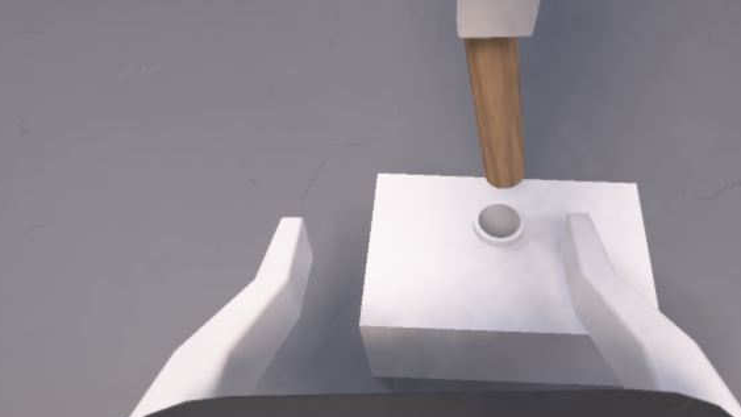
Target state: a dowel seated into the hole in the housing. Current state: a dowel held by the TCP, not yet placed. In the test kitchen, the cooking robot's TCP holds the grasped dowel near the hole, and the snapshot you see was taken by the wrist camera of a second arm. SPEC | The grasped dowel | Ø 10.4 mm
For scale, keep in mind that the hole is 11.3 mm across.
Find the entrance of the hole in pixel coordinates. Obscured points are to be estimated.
(499, 220)

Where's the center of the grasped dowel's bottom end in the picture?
(504, 172)

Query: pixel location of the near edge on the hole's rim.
(496, 237)

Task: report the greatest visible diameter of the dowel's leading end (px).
41 px

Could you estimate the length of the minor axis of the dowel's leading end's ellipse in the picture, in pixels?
32 px

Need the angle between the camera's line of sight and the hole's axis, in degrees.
37°

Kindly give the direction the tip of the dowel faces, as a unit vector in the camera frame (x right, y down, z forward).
[0.16, 0.47, 0.87]

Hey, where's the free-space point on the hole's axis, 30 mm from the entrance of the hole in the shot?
(513, 139)

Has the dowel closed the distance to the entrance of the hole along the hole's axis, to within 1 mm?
No

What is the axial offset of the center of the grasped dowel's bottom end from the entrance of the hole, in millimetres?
11.3 mm

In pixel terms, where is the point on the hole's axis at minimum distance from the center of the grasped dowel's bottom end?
(504, 193)

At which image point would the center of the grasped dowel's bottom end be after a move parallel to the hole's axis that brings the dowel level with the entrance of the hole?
(500, 200)

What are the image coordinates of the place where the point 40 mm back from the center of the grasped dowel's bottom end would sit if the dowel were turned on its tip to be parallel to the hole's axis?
(527, 35)

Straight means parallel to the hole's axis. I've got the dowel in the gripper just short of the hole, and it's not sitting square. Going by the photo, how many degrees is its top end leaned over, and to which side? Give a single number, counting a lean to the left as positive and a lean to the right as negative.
10°

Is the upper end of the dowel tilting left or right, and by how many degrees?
Left, 10 degrees

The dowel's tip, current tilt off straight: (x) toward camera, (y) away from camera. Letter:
y

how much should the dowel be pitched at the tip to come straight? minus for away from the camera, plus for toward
+4°

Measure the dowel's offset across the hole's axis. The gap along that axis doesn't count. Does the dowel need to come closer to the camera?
Yes.

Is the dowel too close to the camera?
No.
